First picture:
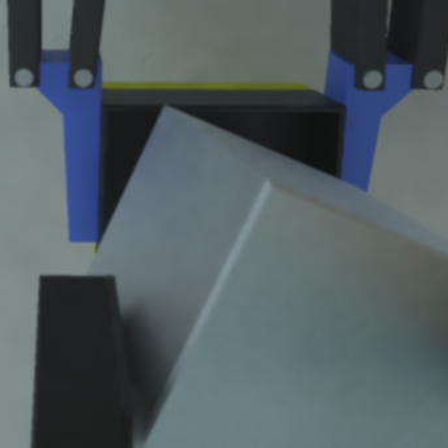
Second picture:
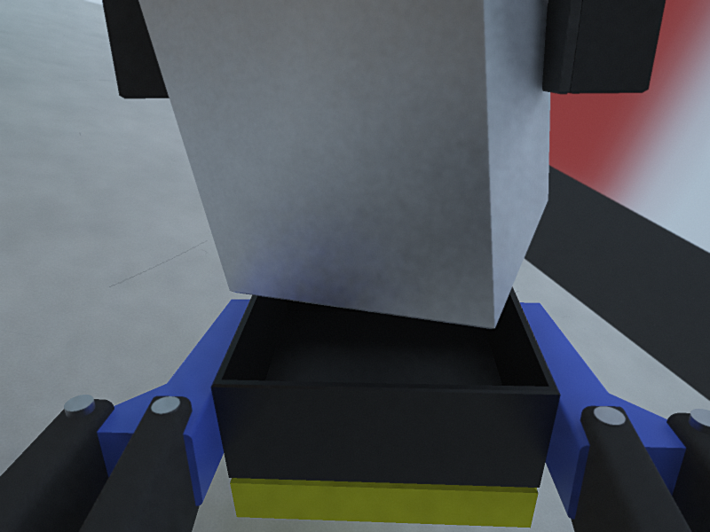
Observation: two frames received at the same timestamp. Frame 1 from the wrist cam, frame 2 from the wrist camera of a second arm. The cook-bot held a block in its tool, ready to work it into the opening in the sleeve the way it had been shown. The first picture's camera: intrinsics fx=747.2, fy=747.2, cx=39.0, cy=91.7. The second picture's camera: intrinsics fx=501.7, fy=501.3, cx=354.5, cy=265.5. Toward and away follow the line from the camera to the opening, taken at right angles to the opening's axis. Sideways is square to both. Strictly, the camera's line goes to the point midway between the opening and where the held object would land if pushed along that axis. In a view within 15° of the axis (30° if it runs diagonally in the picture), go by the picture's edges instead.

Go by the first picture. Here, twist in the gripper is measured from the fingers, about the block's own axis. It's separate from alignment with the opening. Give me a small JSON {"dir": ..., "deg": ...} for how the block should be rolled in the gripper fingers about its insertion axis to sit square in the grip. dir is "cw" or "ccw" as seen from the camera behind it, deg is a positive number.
{"dir": "ccw", "deg": 24}
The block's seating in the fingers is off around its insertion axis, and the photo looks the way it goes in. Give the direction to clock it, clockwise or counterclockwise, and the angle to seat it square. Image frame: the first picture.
counterclockwise, 24°
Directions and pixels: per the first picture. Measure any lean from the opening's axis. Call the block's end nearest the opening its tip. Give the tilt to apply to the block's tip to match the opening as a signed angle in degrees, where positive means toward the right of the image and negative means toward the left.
+7°
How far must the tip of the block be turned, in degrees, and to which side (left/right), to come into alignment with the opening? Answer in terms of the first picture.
7 degrees, right
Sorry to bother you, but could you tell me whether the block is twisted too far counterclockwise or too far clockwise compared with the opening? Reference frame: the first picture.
Clockwise
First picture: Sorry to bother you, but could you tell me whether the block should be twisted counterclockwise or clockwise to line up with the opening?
Counterclockwise
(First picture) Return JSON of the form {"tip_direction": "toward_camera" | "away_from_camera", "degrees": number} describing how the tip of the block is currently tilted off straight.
{"tip_direction": "toward_camera", "degrees": 4}
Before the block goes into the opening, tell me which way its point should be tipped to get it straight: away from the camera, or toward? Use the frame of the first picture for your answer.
Away
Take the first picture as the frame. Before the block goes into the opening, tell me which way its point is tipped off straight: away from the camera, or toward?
Toward
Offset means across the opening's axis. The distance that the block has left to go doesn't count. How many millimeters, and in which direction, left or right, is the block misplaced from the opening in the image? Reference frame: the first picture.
4.0 mm, left
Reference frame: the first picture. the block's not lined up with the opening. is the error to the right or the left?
to the left
